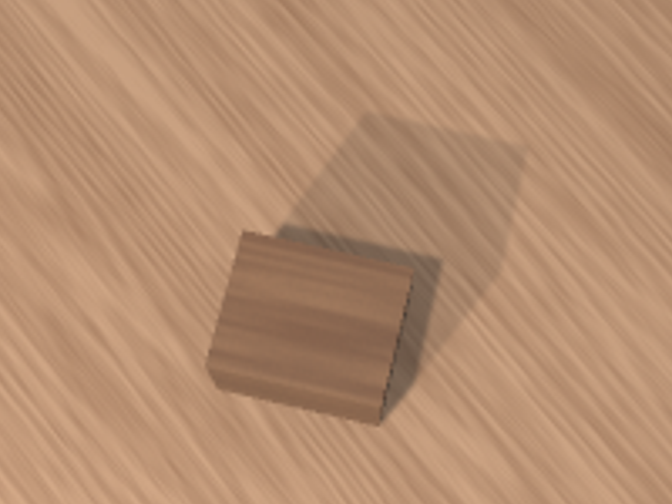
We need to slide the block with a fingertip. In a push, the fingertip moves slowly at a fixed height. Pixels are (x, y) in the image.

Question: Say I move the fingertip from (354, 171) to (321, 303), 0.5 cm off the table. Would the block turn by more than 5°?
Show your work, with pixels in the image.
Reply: In the image, it goes mostly down.
The center of mass is at (312, 331). Projected to the push's height, it's at (313, 336).
The push's line passes through the center of mass.
Pushing down, through the center of mass, slides it with almost no turn.
Answer: No.
